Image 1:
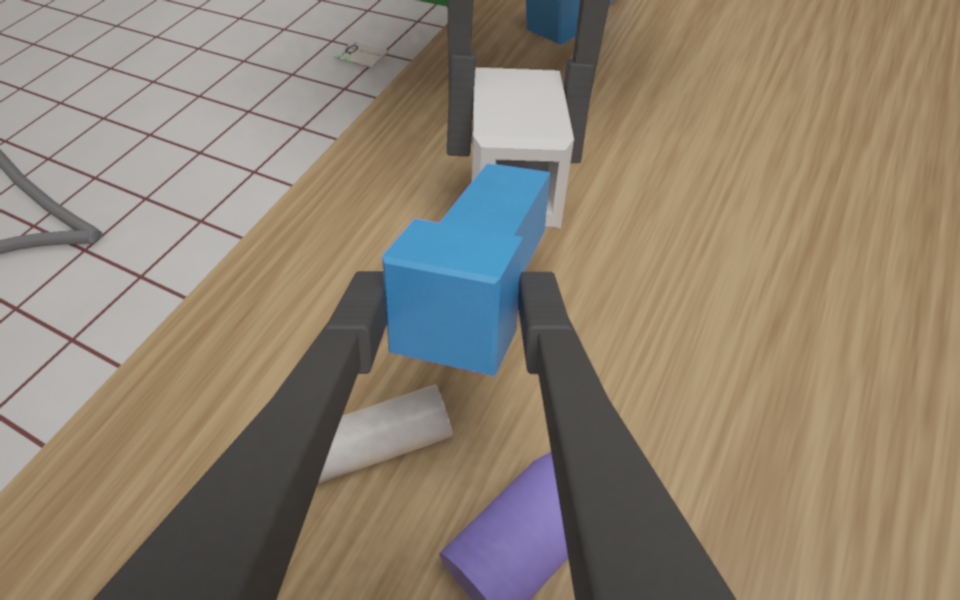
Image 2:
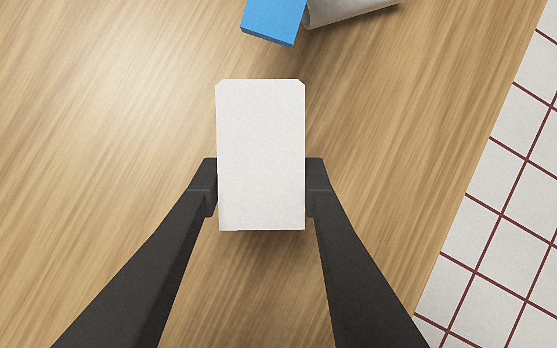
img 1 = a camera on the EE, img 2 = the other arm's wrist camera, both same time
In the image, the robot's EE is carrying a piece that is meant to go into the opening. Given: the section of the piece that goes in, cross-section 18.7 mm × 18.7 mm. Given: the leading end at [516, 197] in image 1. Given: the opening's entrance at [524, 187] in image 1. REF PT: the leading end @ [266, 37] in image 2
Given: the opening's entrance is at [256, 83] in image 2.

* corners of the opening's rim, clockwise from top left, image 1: [495, 159], [559, 161], [552, 214], [492, 212]
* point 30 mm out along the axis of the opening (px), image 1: [530, 245]
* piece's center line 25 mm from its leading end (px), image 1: [491, 236]
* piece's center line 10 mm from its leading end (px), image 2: [274, 9]
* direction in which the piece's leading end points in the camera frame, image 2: [-0.30, 0.93, 0.23]
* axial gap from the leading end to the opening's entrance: 1.5 cm
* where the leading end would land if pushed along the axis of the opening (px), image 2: [266, 81]
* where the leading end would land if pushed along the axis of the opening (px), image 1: [514, 170]
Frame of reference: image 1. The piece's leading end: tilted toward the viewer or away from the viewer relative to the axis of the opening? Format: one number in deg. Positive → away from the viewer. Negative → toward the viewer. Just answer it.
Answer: 10
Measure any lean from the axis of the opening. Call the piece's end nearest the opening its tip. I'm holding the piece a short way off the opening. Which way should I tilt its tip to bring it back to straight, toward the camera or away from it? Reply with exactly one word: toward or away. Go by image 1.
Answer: toward
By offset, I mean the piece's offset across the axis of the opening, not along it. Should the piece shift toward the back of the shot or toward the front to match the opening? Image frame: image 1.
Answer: Toward the back
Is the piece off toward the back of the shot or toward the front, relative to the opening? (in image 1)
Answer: Toward the front
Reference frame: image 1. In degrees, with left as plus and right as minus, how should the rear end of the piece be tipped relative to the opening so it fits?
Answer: -17°
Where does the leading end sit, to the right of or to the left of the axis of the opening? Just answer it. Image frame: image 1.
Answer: left
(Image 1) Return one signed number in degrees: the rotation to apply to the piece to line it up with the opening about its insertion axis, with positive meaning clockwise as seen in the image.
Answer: 2
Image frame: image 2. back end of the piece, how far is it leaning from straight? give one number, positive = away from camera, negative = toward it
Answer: -8°
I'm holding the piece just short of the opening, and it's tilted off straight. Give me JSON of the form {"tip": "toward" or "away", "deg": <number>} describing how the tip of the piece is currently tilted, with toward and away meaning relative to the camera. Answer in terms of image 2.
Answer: {"tip": "away", "deg": 8}
